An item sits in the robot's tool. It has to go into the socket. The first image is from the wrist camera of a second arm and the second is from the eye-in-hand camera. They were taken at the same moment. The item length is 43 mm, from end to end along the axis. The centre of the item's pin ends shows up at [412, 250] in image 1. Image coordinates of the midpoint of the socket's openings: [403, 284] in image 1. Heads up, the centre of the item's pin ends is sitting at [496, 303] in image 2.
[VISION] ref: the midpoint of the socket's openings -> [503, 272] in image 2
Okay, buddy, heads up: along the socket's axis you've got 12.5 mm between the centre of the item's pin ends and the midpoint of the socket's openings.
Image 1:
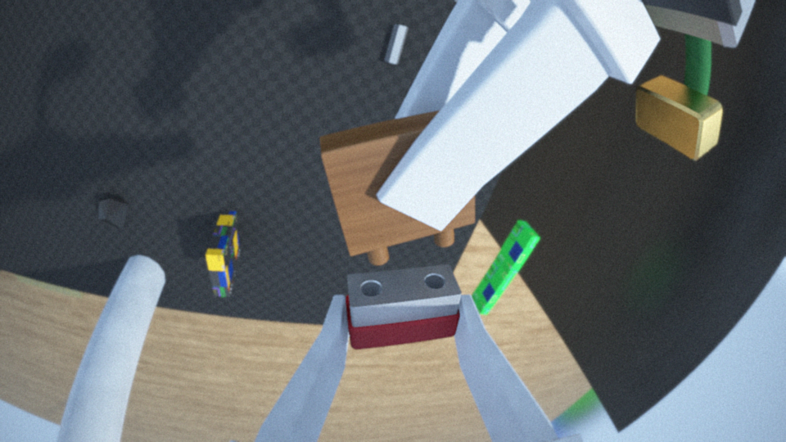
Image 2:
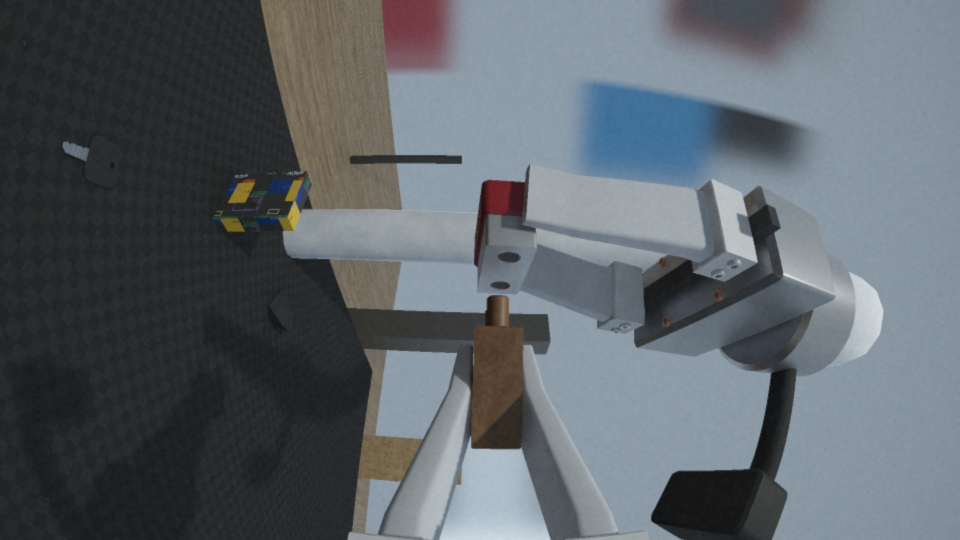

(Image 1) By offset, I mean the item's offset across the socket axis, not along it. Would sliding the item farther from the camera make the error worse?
Yes
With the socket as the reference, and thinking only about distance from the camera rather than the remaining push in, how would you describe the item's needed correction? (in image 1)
Closer to the camera
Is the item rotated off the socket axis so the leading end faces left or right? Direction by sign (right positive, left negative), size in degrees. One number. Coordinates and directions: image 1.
9
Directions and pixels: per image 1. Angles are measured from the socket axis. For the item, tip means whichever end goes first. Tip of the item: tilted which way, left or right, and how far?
9° to the right
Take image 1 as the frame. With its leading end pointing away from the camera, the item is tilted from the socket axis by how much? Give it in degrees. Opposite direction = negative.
2
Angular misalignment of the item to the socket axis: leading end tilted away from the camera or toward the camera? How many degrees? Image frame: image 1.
2 degrees away
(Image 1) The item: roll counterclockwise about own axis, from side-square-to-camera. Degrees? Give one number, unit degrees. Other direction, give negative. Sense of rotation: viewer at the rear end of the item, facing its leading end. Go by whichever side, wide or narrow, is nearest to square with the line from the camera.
10
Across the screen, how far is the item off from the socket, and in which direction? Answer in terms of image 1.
2 mm to the right
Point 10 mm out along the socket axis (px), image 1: [404, 263]
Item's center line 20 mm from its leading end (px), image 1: [404, 199]
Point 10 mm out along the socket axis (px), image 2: [504, 300]
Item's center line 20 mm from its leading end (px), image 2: [494, 366]
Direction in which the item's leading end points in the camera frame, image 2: [0.03, -0.96, 0.26]
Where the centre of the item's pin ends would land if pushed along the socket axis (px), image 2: [496, 268]
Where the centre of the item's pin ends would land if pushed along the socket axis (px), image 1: [410, 277]
